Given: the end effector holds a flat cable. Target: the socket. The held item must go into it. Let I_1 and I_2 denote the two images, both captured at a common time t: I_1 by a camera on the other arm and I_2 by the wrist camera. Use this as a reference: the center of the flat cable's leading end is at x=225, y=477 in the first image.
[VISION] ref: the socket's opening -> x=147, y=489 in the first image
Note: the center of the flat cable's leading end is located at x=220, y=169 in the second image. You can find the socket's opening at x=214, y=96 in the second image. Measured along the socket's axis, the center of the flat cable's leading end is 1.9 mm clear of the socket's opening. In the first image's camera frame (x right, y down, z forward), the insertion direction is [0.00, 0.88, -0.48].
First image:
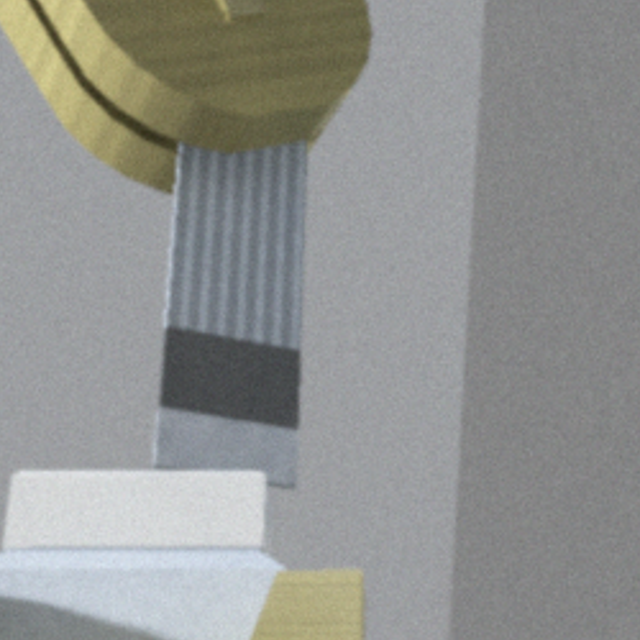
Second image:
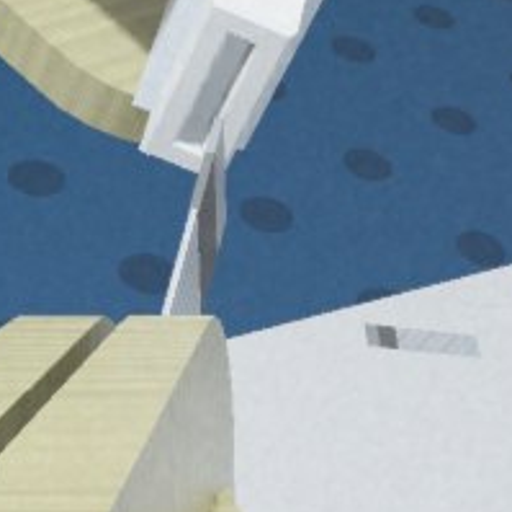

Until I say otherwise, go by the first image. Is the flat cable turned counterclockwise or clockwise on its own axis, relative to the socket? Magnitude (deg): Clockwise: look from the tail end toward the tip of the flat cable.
Counterclockwise, 22 degrees

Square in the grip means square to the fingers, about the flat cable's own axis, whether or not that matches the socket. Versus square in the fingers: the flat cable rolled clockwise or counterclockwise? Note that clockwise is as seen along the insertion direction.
Clockwise

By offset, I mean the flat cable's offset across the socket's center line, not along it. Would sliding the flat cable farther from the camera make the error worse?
Yes

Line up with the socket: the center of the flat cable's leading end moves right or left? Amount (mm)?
Left, 4.8 mm

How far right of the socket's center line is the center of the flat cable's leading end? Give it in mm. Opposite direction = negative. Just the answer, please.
4.8

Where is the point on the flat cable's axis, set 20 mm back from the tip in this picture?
x=240, y=215

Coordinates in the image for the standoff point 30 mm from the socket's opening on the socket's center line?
x=179, y=100

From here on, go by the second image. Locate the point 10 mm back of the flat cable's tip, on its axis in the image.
x=196, y=262

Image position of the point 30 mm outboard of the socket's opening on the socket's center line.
x=124, y=412

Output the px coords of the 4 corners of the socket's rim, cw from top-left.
x=229, y=35, x=254, y=46, x=200, y=152, x=176, y=143

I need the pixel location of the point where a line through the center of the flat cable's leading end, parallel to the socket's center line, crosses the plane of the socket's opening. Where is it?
x=224, y=153

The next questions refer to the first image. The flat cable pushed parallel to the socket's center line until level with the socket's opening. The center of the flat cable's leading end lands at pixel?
x=223, y=504

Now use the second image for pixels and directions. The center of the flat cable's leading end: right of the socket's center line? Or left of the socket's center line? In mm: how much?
Right, 1.8 mm

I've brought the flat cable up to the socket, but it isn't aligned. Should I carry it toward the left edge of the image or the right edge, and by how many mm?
The left edge, 1.8 mm
